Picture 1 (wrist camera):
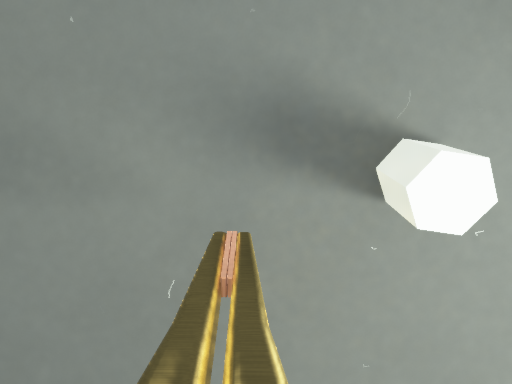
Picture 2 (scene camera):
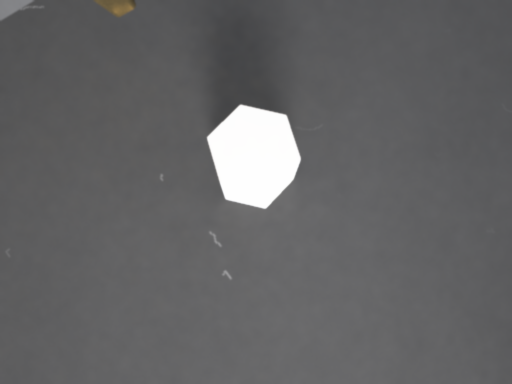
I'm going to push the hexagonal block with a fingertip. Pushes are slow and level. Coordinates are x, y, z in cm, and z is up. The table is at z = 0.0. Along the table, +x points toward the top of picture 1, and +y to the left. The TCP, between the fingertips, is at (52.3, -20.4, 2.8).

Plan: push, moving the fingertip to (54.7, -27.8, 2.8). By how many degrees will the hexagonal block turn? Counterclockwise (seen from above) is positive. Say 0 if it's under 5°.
-21

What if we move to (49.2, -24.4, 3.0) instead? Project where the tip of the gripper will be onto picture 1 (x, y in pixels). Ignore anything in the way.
(327, 306)

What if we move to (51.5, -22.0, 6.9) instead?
(277, 322)
